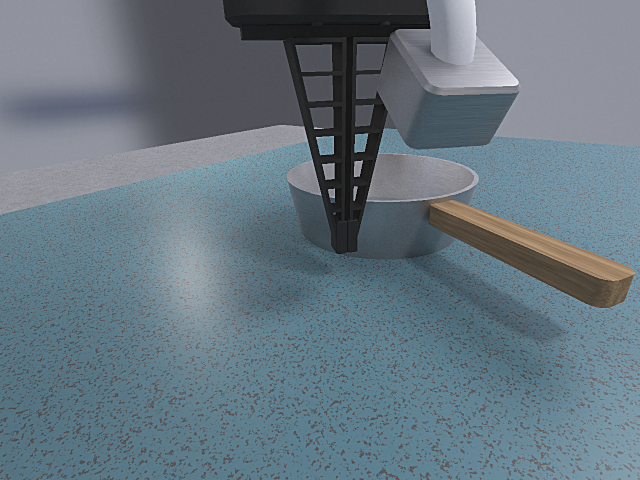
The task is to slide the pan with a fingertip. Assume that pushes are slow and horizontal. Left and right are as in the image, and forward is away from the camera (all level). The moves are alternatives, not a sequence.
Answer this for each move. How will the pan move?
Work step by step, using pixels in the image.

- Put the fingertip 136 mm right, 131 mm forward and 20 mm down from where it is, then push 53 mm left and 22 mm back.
Center of mass: (382, 209)
Path: (474, 205) to (425, 214)
Looking along the push, its line passes 2 mm left of the center of mass.
That leaves almost no lever to turn it.
Answer: It slides along with almost no turn.

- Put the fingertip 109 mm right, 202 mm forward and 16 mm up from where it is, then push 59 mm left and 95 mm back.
Center of mass: (382, 209)
Path: (430, 154) to (393, 178)
Looking along the push, its line passes 1 mm left of the center of mass.
That leaves almost no lever to turn it.
Answer: It slides along with almost no turn.
